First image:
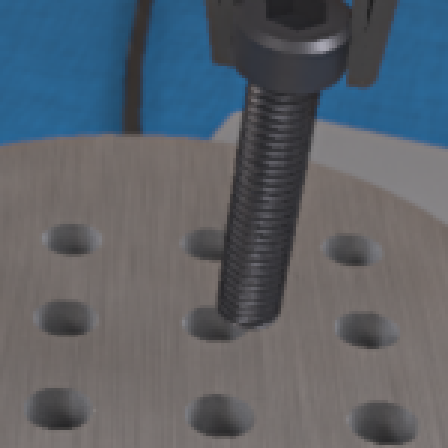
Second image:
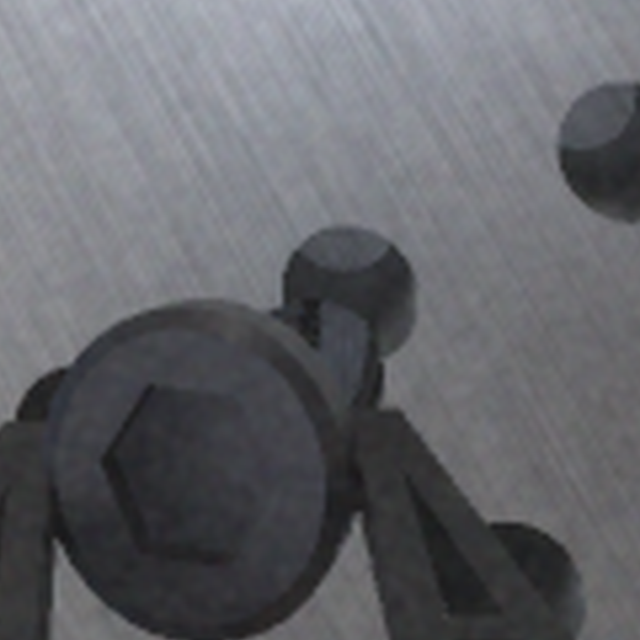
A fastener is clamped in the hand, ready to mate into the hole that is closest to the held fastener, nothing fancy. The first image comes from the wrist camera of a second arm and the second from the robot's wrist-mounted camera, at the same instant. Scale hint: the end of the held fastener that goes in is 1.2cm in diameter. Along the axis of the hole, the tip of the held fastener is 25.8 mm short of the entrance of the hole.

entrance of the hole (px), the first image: [220, 415]
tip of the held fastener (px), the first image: [247, 308]
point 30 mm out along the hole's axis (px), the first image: [231, 283]
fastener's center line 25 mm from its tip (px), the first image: [264, 205]
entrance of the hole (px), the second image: [350, 295]
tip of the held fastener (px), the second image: [317, 369]
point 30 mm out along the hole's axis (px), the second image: [359, 383]
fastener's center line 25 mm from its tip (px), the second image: [279, 400]
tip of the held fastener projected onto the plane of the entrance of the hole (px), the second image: [314, 295]
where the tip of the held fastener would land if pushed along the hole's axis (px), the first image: [237, 421]
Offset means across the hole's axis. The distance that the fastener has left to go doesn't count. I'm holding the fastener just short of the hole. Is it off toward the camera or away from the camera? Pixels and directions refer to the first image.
It's off toward the camera.
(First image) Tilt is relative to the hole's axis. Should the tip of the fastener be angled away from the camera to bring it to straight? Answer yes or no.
no
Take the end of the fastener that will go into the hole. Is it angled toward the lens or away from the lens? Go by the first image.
Away from the lens
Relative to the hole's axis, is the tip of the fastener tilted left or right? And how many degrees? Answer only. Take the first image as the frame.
3 degrees left
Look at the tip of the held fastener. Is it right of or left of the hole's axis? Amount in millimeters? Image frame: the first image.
3 mm right
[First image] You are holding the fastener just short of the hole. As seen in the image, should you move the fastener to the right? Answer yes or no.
No
